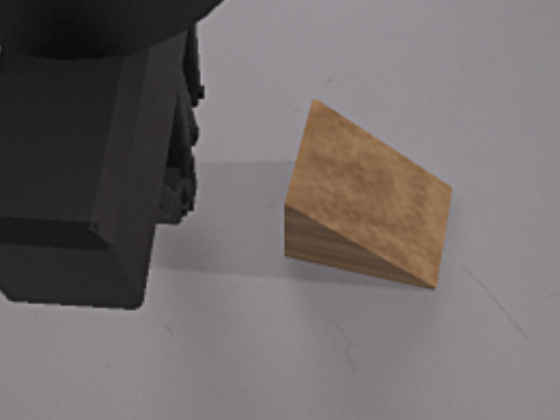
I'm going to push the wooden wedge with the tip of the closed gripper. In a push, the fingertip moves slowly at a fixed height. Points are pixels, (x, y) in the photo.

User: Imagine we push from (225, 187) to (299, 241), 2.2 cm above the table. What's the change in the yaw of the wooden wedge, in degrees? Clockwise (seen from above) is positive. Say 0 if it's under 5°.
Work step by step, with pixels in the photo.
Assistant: In the photo, it goes mostly right.
The center of mass is at (351, 200). Projected to the push's height, it's at (353, 191).
The push's line passes below the center of mass.
Pushing right, below the center of mass, turns it counterclockwise.
Answer: -25
